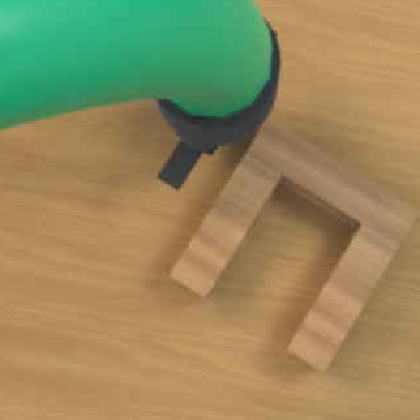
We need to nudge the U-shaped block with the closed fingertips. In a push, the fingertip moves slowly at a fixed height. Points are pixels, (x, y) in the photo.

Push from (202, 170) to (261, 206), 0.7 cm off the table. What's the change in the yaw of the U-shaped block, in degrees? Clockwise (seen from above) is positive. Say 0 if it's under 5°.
0

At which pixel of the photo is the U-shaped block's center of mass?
(301, 232)

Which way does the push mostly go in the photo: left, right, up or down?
right
